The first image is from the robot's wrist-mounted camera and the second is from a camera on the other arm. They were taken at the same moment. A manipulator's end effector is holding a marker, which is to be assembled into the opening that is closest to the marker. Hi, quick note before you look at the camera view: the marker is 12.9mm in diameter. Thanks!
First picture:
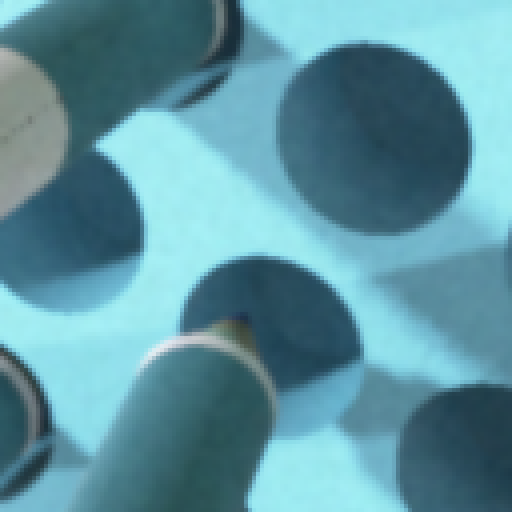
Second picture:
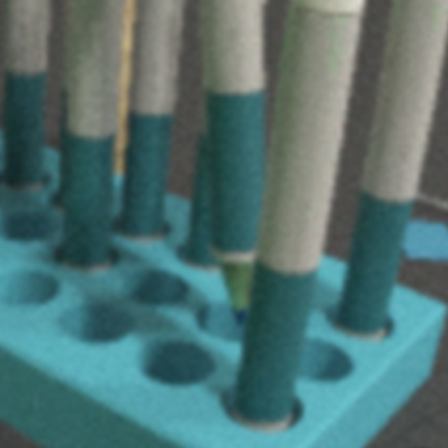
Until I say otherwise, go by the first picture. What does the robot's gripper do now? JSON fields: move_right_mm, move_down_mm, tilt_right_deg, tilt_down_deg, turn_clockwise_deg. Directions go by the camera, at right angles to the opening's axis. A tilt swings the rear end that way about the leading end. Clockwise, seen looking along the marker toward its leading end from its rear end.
{"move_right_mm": 2.1, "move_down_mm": 3.4, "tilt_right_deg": -8, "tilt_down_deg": -1, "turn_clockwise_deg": 0}
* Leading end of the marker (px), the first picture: (242, 318)
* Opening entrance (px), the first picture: (269, 347)
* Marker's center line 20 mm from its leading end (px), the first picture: (203, 406)
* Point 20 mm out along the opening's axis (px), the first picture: (201, 428)
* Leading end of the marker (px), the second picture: (239, 323)
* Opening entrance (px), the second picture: (232, 321)
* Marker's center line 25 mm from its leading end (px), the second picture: (237, 228)
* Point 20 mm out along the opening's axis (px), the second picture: (242, 250)
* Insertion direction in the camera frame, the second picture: [-0.08, 0.84, 0.53]
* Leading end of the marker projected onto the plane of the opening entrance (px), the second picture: (238, 330)
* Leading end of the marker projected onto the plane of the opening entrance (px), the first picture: (249, 311)
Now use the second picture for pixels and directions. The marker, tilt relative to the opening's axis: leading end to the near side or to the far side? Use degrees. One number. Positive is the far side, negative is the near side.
-2
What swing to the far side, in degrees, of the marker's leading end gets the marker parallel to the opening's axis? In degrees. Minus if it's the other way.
2
